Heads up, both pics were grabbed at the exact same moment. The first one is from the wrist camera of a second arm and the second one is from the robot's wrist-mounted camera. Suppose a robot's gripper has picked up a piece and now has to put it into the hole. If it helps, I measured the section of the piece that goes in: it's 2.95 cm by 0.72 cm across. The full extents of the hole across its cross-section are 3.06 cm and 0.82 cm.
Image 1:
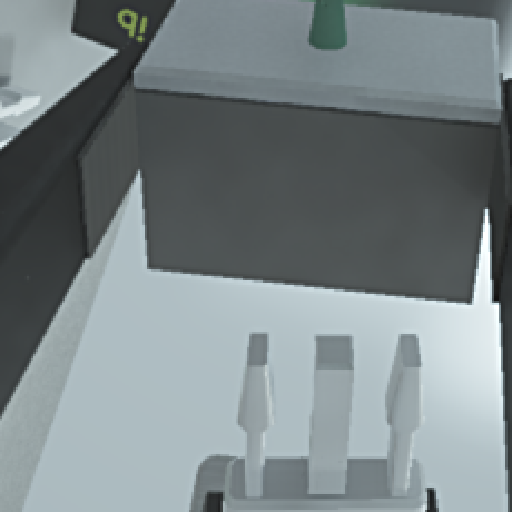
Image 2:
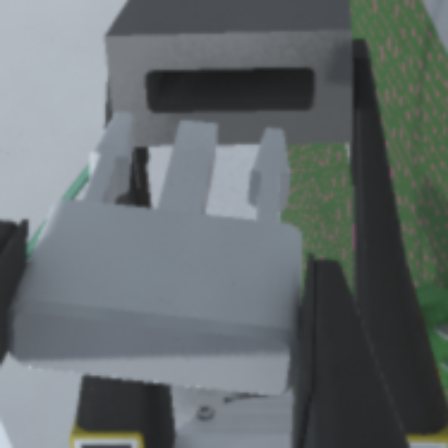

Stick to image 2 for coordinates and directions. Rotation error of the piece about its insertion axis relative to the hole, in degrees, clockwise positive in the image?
+8
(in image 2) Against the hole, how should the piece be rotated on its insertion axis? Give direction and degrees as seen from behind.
Anticlockwise 8°
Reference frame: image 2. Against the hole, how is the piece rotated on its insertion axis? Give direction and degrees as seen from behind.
Clockwise 8°
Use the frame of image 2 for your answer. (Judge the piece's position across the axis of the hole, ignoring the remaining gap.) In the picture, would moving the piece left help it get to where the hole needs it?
No
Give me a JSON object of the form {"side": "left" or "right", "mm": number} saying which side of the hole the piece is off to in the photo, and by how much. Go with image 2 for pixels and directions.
{"side": "left", "mm": 3.0}
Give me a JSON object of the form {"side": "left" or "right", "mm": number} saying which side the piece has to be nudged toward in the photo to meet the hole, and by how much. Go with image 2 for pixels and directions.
{"side": "right", "mm": 3.0}
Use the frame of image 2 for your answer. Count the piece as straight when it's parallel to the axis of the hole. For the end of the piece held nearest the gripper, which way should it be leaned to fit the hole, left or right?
left
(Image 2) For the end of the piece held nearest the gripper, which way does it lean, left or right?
right
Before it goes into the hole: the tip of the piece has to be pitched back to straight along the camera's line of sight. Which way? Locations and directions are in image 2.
Away from the lens
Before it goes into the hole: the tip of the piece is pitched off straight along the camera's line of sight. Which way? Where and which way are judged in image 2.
Toward the lens
